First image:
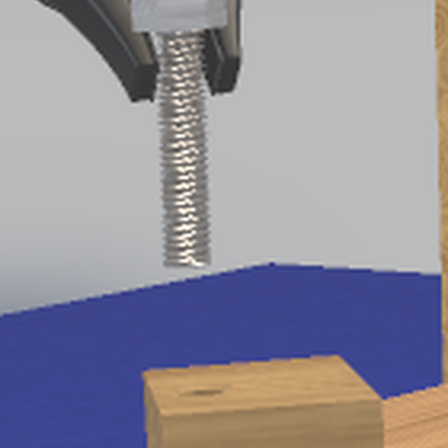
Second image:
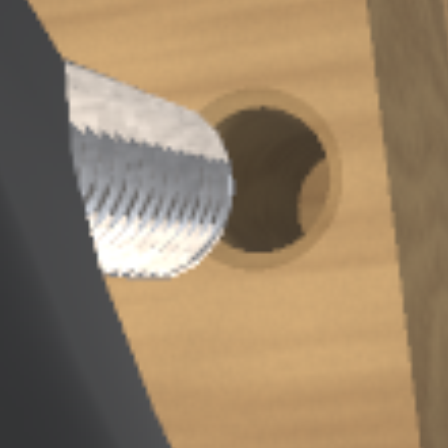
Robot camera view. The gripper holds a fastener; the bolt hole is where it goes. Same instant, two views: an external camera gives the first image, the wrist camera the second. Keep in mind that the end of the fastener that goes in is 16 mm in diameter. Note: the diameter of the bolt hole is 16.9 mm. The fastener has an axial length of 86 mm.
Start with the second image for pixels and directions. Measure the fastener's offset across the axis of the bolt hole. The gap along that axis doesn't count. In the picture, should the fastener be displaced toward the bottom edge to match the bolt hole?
No
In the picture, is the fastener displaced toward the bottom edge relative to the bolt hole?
Yes
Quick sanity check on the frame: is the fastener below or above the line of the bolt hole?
Below
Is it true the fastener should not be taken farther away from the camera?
No
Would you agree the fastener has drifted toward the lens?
Yes
